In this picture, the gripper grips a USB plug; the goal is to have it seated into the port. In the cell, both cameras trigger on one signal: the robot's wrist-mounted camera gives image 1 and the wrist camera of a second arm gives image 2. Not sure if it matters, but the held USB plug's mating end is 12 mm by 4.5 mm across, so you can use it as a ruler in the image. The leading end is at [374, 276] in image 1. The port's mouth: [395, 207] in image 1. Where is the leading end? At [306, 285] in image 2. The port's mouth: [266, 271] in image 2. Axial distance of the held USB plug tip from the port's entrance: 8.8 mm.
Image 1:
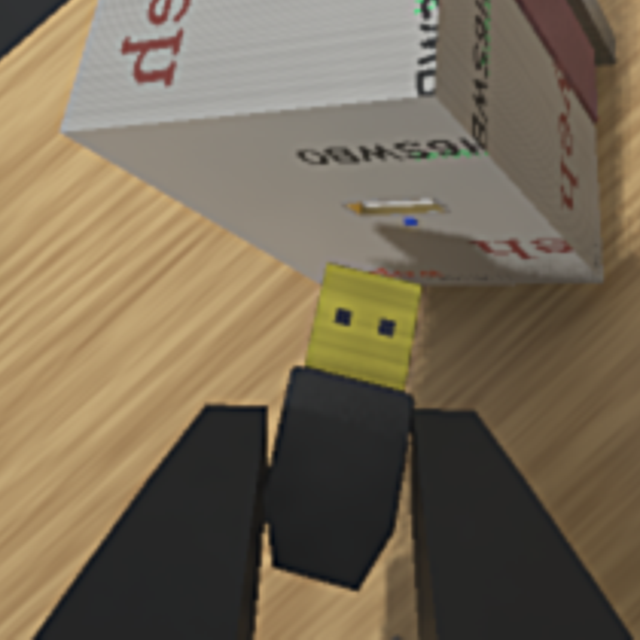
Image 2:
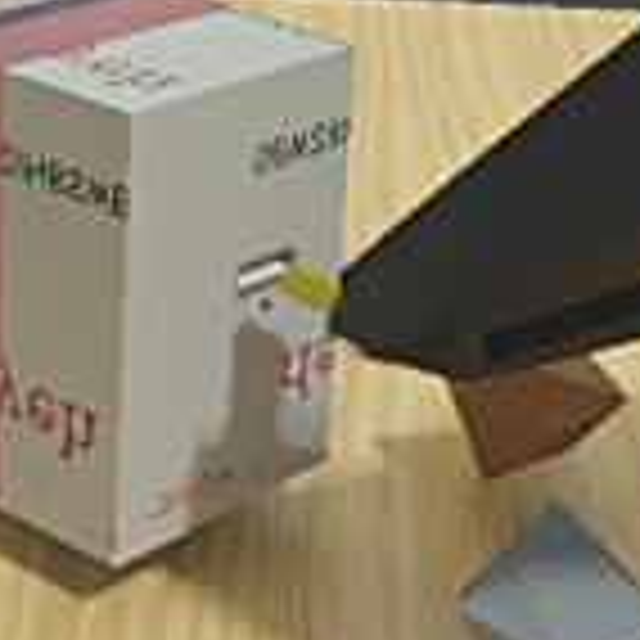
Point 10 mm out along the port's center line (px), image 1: [389, 288]
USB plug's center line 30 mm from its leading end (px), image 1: [318, 565]
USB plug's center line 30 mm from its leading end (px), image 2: [457, 358]
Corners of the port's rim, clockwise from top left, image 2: [240, 267], [294, 246], [292, 275], [238, 298]
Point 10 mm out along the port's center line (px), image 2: [319, 291]
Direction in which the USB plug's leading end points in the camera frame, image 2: [-0.66, -0.28, 0.70]
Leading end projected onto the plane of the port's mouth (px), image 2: [260, 267]
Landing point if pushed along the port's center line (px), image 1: [379, 205]
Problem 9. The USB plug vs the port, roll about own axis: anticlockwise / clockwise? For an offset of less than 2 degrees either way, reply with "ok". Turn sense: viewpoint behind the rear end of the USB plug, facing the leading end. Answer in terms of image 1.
Clockwise
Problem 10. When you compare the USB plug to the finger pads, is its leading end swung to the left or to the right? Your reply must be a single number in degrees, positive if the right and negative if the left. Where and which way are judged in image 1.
12
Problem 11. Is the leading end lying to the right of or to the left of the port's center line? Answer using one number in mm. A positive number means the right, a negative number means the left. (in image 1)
-2
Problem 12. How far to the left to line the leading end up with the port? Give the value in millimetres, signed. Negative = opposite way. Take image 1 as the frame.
-2
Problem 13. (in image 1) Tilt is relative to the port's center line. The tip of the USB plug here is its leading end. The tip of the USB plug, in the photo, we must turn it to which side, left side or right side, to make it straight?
left
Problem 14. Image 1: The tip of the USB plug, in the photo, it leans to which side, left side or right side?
right
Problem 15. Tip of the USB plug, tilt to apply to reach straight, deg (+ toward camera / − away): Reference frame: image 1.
-4°
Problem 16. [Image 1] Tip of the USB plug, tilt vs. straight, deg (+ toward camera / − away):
4°
